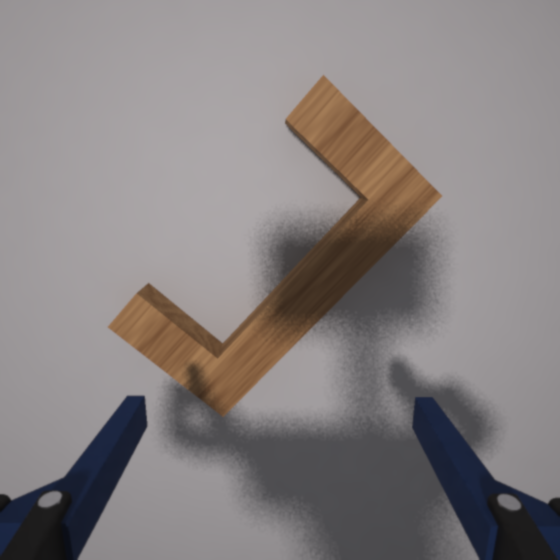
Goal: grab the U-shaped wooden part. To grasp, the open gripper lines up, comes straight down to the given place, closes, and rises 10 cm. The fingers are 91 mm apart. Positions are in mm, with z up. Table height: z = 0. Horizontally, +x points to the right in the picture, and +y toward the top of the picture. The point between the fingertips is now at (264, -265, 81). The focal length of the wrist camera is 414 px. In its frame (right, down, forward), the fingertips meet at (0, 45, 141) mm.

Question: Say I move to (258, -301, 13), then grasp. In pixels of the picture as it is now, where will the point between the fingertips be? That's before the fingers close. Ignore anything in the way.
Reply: (269, 399)

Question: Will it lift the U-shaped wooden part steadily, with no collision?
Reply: No
